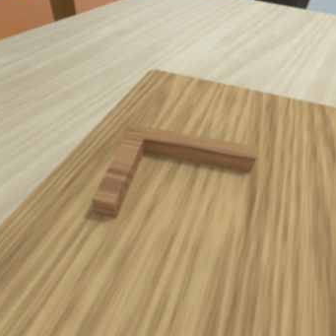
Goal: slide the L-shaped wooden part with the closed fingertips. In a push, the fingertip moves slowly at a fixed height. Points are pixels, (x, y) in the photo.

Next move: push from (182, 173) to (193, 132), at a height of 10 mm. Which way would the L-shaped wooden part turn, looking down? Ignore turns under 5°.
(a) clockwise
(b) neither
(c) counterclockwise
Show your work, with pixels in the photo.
In the photo, it goes mostly up.
The center of mass is at (163, 157).
The push's line passes right of the center of mass.
Pushing up, right of the center of mass, turns it counterclockwise.
Answer: c
